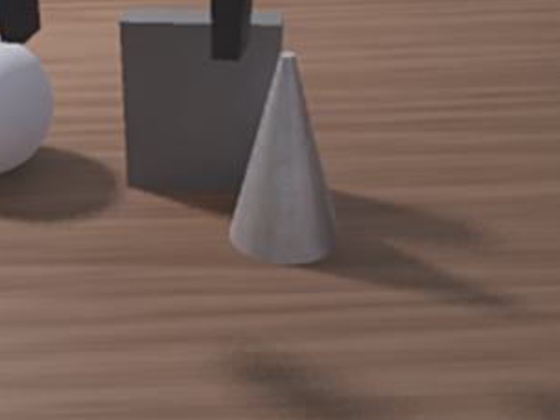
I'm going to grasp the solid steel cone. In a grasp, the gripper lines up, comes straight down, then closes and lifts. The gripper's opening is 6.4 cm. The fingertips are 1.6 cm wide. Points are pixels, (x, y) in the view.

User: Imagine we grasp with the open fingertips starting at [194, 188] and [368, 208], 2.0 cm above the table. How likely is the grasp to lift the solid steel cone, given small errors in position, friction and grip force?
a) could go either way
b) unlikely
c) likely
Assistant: c
